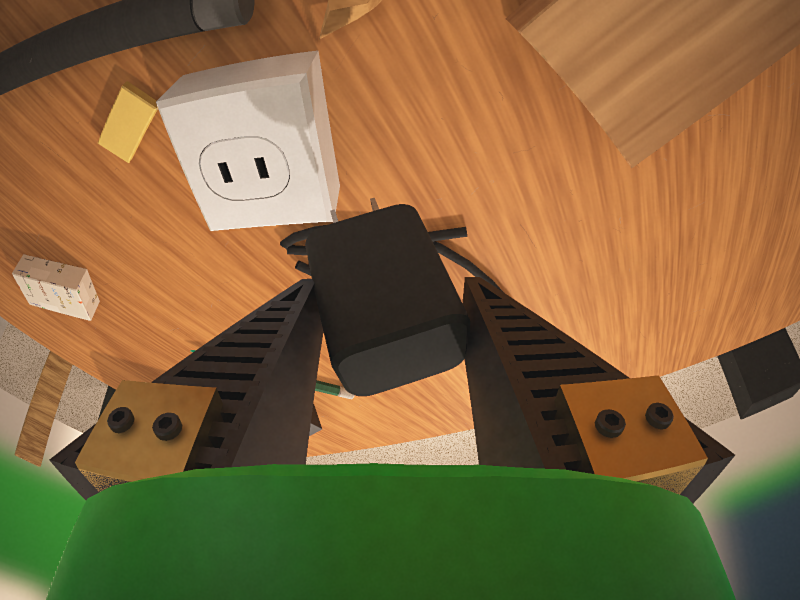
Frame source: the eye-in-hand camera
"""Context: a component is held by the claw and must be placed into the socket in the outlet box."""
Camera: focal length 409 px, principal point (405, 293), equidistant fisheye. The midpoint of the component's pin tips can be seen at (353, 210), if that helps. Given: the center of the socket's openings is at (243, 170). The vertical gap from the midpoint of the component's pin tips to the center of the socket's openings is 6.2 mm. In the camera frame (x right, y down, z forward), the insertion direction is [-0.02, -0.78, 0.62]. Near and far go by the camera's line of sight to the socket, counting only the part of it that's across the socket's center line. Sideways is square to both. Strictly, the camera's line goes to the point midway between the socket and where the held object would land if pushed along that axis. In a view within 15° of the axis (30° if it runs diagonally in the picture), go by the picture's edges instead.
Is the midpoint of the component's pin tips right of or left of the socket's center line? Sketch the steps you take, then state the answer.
Tip at (353, 210), socket at (243, 170)
Gap along the axis ≈ 6.2 mm
Pushed straight in, it lands at (355, 198)
Its miss has a component of 116.2 px right
Scale that way ≈ 3.12 px/mm
Offset = 116.2 / 3.12 = 37.2 mm
=> right

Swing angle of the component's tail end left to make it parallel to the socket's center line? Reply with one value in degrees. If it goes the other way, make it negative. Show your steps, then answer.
Tip at (353, 210)
50 mm back along its center line: (400, 346)
If it were straight, that would be at (341, 350)
The difference has a component of 54.9 px right
At about 4.13 px/mm, that's 54.9 / 4.13 = 13.3 mm
Its tail end leans asin(13.3 / 50) = 15° that way, so its tip points left
=> +15

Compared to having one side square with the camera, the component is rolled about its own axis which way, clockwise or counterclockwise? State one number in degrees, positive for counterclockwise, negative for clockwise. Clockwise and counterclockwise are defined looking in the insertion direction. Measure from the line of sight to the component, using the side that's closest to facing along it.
-3

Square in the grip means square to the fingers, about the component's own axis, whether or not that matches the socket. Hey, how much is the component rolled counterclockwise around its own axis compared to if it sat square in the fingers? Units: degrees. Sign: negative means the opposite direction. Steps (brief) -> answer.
Across its tip, its midline runs from (332, 217) to (375, 204)
Square in the fingers, that would run from (331, 215) to (376, 206)
So it's rolled about 6° counterclockwise
=> +6

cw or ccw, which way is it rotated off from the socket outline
ccw

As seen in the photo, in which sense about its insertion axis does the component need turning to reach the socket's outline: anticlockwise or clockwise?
clockwise

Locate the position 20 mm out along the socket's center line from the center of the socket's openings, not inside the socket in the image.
(224, 211)

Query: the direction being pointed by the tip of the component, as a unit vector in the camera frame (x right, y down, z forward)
[-0.30, -0.76, 0.57]

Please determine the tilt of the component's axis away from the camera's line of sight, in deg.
42
